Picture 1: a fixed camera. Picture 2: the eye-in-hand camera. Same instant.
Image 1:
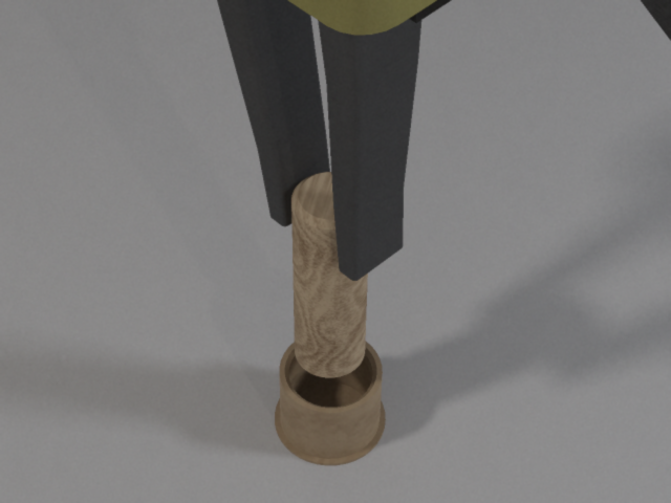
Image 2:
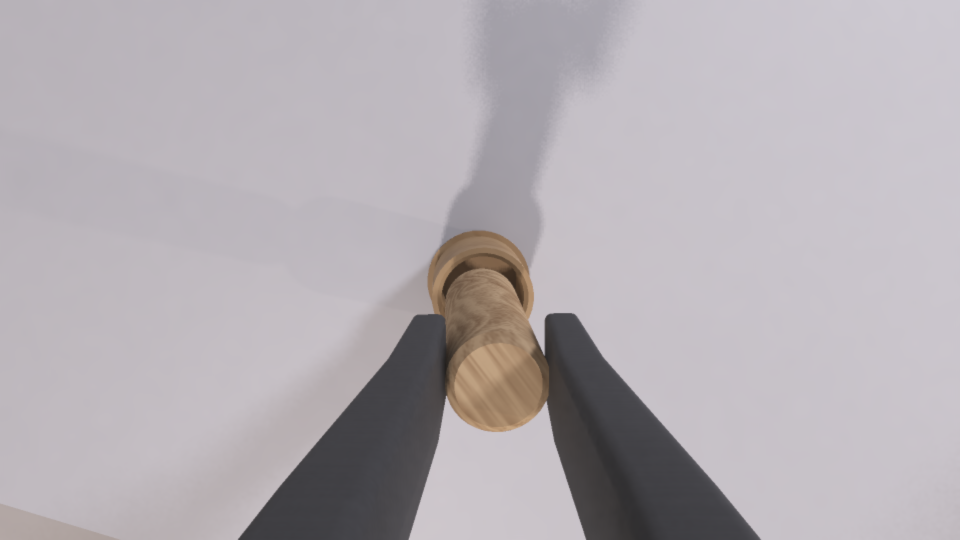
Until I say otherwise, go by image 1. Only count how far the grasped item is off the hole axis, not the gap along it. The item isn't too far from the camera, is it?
Yes, it is.

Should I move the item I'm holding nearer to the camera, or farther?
I should move it nearer.
